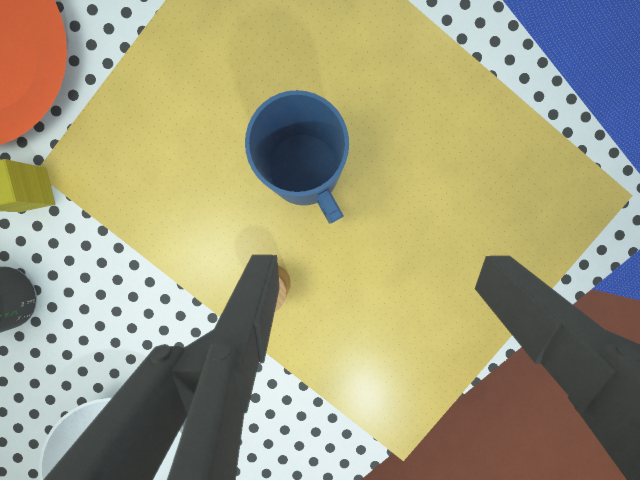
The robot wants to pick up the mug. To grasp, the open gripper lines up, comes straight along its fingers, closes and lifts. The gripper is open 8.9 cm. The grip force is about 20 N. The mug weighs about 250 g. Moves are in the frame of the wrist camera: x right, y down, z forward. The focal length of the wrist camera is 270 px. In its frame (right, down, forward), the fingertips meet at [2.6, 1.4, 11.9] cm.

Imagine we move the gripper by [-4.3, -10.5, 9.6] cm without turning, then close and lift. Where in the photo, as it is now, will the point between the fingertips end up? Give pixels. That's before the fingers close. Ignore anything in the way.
[298, 126]

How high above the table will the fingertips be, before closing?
9.8 cm

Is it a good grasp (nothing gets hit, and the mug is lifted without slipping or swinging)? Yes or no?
Yes
